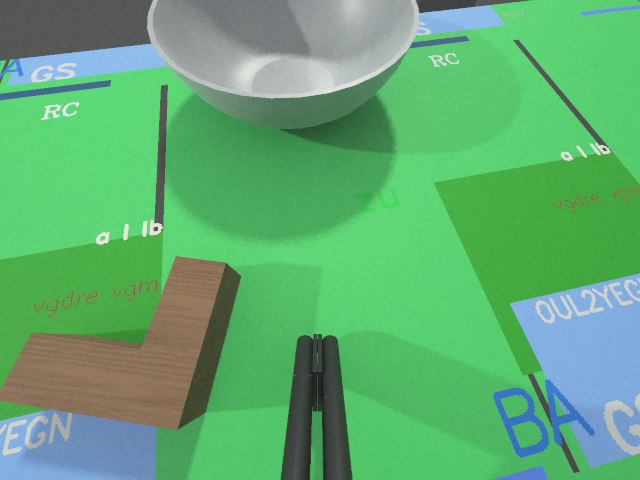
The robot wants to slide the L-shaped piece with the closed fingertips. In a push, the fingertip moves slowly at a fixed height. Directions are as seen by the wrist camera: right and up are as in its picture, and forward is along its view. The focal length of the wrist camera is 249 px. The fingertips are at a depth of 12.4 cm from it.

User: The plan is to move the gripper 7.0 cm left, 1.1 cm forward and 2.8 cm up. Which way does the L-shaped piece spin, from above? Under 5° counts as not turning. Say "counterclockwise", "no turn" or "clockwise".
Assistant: counterclockwise

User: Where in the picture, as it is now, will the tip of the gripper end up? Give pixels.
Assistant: [188, 291]

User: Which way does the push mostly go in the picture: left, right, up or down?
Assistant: left

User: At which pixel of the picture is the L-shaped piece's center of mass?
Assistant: [152, 348]
